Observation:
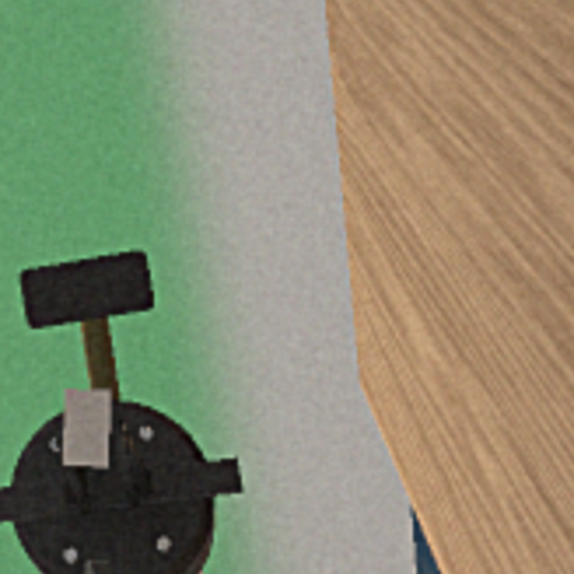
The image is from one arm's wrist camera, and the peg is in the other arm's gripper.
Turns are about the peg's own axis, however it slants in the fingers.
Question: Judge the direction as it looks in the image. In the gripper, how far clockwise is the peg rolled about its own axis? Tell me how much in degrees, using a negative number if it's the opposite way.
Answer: +11
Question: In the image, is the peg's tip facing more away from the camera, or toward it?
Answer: Toward
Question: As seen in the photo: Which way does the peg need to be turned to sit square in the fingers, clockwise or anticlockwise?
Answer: Anticlockwise
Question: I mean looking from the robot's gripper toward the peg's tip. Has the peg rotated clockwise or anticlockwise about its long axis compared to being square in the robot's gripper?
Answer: Anticlockwise
